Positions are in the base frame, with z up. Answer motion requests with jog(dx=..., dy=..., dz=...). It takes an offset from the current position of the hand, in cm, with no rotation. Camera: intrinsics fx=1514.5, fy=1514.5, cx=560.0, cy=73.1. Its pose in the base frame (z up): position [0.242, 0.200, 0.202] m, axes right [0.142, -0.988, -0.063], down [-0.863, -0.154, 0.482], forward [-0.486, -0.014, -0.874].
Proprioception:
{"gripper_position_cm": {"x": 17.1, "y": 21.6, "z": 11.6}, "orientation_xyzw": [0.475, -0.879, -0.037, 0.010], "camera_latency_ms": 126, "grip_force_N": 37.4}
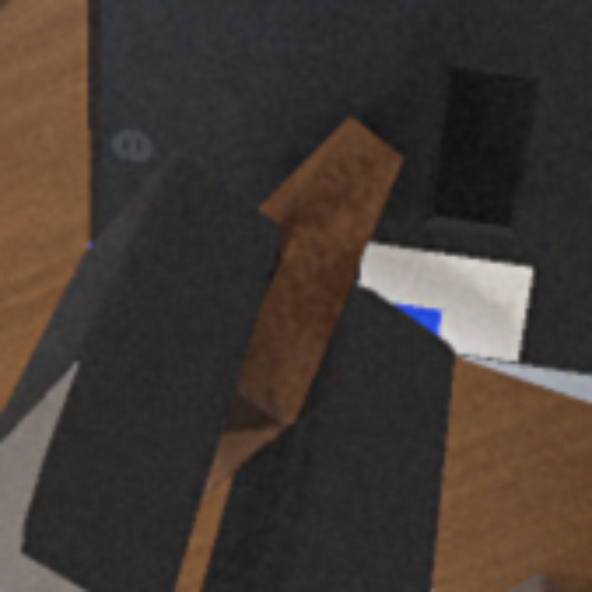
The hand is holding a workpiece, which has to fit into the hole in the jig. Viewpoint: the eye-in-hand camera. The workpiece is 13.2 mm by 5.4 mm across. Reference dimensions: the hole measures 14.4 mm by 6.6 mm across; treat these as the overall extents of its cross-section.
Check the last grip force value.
37.4 N

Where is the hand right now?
{"x": 17.1, "y": 21.6, "z": 11.6}
